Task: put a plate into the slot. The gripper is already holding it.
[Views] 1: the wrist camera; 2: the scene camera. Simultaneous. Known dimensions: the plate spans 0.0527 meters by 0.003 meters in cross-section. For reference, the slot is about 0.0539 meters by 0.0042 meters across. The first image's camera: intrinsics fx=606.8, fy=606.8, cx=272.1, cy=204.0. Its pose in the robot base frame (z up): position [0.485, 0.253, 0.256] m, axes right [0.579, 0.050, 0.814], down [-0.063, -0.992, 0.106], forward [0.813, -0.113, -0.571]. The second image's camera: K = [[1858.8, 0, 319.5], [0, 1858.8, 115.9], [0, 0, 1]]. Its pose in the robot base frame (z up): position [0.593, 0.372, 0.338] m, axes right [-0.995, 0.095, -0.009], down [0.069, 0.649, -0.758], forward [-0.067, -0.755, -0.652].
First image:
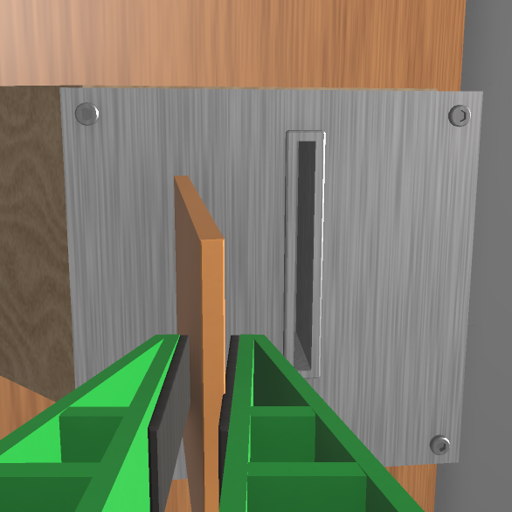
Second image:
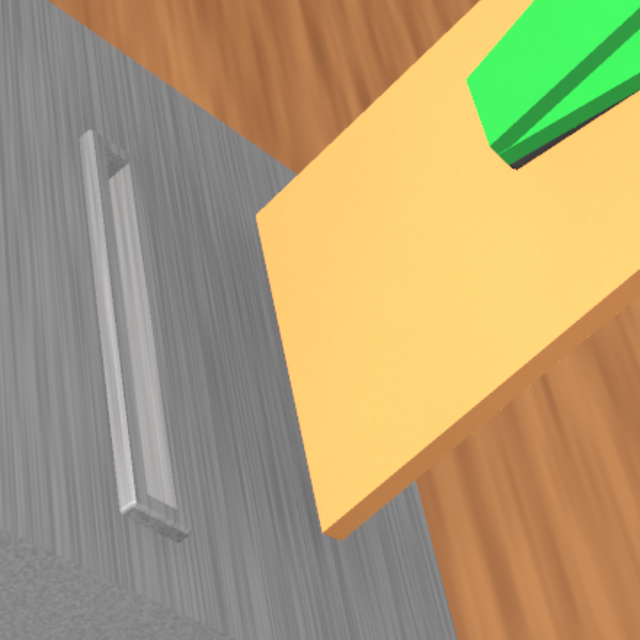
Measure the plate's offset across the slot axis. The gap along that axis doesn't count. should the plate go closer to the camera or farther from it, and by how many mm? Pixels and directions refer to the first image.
closer to the camera, 0.8 mm
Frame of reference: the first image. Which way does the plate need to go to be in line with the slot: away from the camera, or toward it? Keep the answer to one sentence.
It needs to go toward the camera.
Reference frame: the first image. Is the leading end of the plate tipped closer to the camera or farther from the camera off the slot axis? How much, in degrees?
1° closer
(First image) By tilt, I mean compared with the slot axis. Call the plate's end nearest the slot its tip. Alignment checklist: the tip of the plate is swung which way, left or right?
left
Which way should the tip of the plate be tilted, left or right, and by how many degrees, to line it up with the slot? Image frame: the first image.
Right, 5 degrees
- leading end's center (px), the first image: (182, 292)
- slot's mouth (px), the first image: (304, 259)
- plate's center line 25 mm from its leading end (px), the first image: (191, 334)
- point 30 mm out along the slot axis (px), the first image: (331, 303)
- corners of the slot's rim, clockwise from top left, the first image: (296, 141), (315, 141), (311, 370), (293, 371)
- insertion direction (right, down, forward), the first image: [-0.11, -0.17, 0.98]
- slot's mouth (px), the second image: (137, 311)
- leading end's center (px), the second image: (293, 365)
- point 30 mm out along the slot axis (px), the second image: (331, 156)
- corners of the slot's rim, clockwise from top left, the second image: (104, 146), (129, 162), (176, 509), (147, 494)
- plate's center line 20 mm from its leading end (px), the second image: (403, 267)
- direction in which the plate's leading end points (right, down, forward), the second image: [-0.66, 0.64, 0.40]
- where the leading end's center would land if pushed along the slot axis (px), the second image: (292, 367)
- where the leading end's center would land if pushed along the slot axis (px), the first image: (182, 291)
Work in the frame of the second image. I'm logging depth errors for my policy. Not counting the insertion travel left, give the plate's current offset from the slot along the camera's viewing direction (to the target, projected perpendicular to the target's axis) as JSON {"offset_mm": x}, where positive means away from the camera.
{"offset_mm": 23.1}
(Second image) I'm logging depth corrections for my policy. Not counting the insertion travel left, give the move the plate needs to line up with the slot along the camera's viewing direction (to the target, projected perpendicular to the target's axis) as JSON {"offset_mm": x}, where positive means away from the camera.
{"offset_mm": -23.1}
